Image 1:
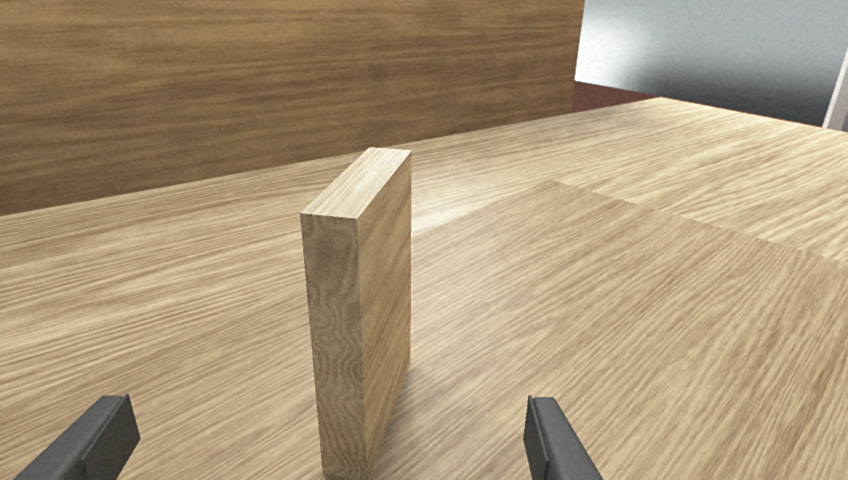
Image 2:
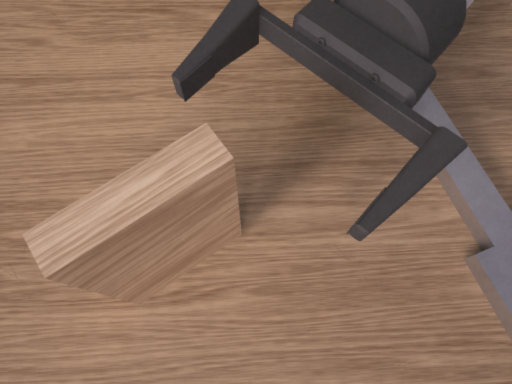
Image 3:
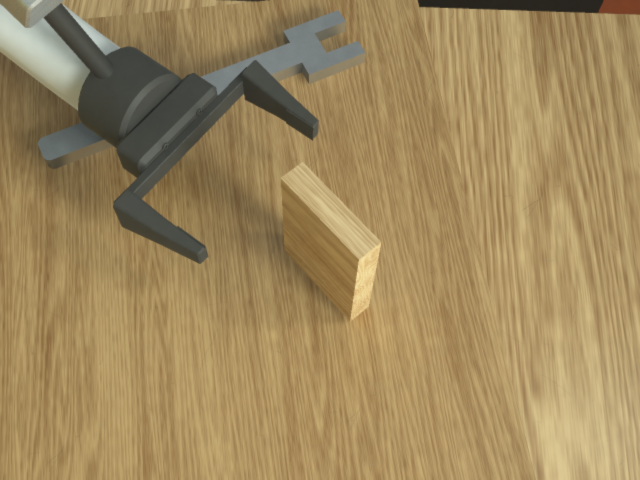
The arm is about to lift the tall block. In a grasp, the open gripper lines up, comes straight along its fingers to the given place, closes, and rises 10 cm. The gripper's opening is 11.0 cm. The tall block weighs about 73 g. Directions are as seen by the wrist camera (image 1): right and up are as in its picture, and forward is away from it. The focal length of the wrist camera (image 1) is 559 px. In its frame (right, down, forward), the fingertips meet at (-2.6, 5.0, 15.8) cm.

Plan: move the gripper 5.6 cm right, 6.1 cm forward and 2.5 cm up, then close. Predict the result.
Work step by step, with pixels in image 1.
Open fingertips: (359, 303) and (640, 305)
Their height above the table: 4.8 cm
Way in: a finger hits the tall block at (348, 389).
Answer: A finger hits the tall block on the way in.

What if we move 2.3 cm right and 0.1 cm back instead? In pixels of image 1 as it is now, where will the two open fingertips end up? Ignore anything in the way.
(213, 417) and (606, 419)

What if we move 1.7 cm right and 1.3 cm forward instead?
(214, 402) and (574, 403)

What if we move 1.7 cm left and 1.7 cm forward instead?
(109, 398) and (461, 400)

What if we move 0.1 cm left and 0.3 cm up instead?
(130, 406) and (520, 408)
